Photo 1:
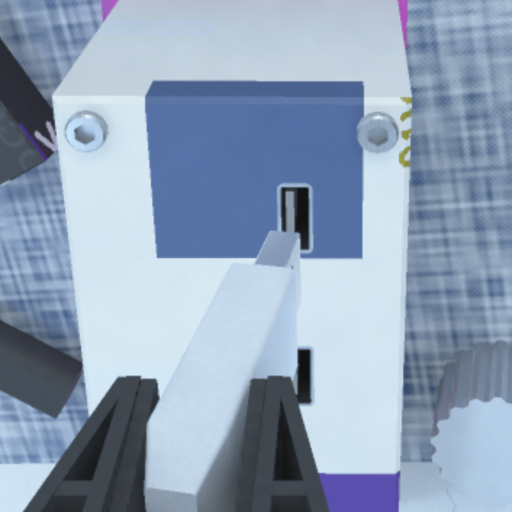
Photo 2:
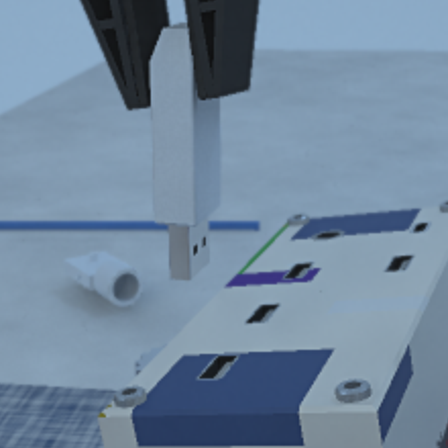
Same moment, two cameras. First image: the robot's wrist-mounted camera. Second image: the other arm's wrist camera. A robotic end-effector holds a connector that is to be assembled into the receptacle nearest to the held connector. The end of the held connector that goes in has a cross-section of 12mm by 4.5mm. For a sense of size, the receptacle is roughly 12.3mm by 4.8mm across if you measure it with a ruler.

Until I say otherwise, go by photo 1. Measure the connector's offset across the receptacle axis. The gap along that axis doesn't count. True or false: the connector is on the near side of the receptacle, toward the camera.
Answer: True

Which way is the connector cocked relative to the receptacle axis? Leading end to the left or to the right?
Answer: right

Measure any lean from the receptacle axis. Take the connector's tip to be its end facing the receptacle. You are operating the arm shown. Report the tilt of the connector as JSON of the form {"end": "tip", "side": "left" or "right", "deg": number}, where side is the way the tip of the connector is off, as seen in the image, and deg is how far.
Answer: {"end": "tip", "side": "right", "deg": 10}

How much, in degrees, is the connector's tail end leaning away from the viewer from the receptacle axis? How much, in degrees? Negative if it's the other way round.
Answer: 1

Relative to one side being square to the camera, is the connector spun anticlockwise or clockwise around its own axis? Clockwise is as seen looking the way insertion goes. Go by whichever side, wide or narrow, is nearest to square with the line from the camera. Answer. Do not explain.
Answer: anticlockwise

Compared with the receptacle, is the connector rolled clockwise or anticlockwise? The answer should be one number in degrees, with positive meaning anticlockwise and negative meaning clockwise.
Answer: 0
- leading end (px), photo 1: [285, 266]
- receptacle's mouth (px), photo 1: [295, 218]
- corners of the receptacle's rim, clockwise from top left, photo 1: [280, 186], [309, 186], [309, 250], [281, 250]
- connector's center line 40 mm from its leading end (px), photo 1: [201, 461]
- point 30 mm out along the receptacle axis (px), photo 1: [284, 324]
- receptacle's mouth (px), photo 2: [218, 367]
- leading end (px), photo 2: [190, 271]
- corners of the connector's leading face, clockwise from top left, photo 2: [169, 279], [189, 261], [209, 263], [190, 281]
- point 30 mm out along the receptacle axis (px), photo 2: [193, 233]
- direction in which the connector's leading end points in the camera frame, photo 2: [0.02, 0.94, 0.33]
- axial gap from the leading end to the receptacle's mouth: 23.7 mm
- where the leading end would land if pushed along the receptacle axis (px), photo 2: [210, 377]
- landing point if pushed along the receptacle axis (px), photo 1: [293, 189]
